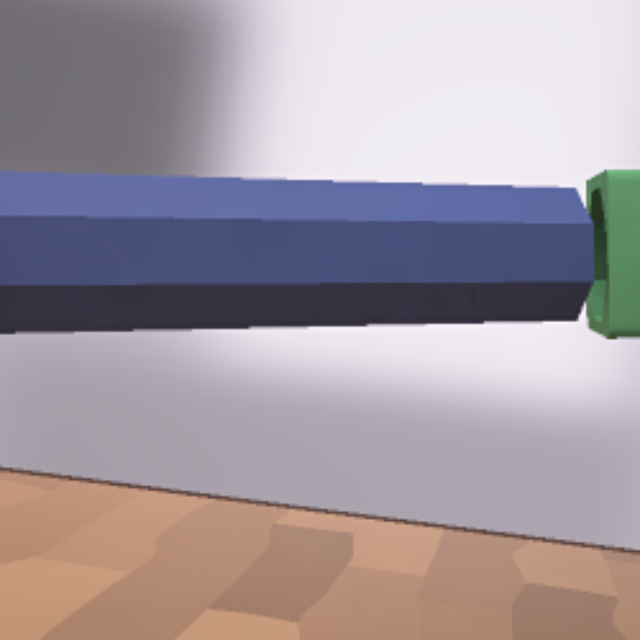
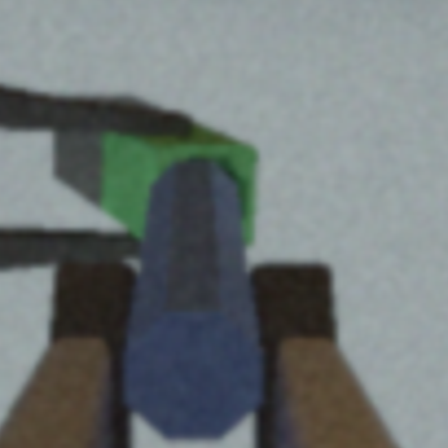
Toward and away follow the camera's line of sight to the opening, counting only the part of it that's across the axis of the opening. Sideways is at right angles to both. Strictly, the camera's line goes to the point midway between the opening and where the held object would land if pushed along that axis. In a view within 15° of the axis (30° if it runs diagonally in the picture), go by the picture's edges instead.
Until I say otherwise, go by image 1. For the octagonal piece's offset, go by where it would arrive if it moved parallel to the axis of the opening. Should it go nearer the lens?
No
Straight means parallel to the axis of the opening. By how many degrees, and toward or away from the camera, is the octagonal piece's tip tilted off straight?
18.1 degrees, away from the camera.
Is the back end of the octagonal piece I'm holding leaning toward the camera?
Yes.
